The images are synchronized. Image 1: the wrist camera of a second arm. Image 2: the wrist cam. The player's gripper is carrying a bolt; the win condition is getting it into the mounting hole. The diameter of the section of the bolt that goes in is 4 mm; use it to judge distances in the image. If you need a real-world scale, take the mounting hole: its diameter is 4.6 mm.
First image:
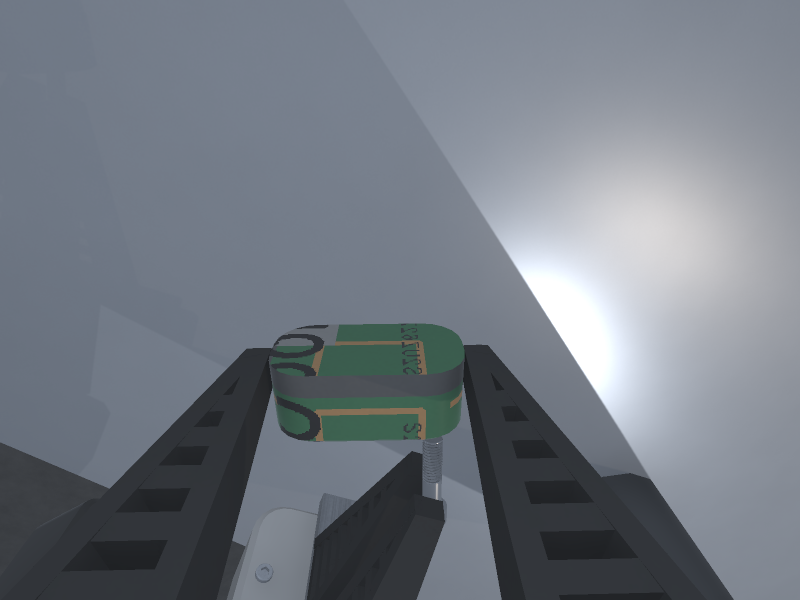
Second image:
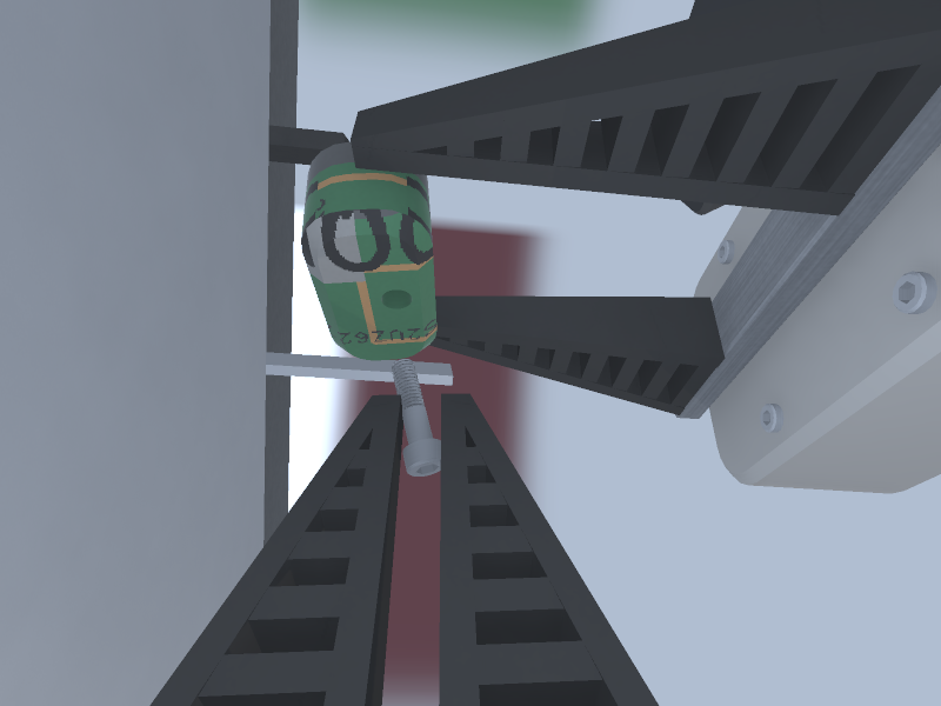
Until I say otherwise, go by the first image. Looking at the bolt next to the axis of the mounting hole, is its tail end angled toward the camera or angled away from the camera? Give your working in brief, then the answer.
Leading end at (432, 437)
10 mm back along its center line: (432, 481)
If it were straight, that would be at (431, 475)
The difference has a component of 6.7 px toward the camera
At about 3.85 px/mm, that's 6.7 / 3.85 = 1.7 mm
Its tail end leans asin(1.7 / 10) = 10° that way, so its leading end points away from the camera
So: toward

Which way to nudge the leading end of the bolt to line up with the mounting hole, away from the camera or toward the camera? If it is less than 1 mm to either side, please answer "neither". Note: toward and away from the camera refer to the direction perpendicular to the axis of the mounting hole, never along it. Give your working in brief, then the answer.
The first image: leading end at (432, 437), mounting hole at (361, 427)
The second image: leading end at (402, 364), mounting hole at (396, 299)
Let g be the gap along the axis, d the offset away from the first image's camera, and s the offset to the right in the first image
s ≈ 13.7 mm
In the first image it looks 2.9 mm out along the axis: 0.76 g - 0.65 d + 0.06 s = 2.9
In the second image it looks 0.7 mm across the axis (right is positive): -1.0 d + 0.09 s = 0.7
Solving: g = 3.2 mm, d = 0.5 mm
So: neither
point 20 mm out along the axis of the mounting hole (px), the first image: (365, 502)
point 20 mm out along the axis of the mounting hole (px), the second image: (399, 420)
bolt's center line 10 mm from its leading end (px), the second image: (415, 416)
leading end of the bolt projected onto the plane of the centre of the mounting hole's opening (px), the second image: (402, 349)
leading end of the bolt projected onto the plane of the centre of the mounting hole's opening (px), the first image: (433, 425)

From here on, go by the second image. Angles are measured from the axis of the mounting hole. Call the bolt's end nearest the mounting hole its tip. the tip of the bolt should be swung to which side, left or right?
right

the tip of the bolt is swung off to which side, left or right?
left
